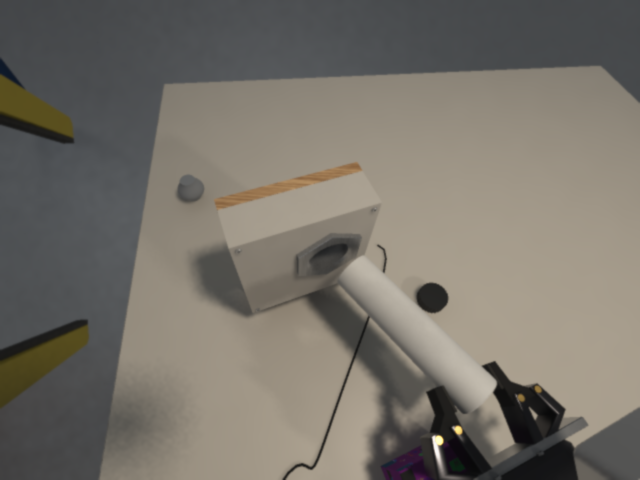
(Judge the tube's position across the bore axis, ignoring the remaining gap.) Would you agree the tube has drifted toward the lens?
No

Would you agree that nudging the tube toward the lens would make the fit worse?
No

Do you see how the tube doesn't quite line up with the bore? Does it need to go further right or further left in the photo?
It needs to go further left.

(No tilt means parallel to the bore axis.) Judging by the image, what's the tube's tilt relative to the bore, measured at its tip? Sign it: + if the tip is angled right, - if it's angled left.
-18.4°

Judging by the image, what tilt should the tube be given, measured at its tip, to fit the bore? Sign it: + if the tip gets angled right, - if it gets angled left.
18.4°

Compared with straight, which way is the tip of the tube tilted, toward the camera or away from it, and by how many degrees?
Toward the camera, 5.5°

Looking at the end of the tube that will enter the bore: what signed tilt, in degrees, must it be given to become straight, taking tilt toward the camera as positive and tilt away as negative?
-5.5°

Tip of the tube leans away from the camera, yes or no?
No
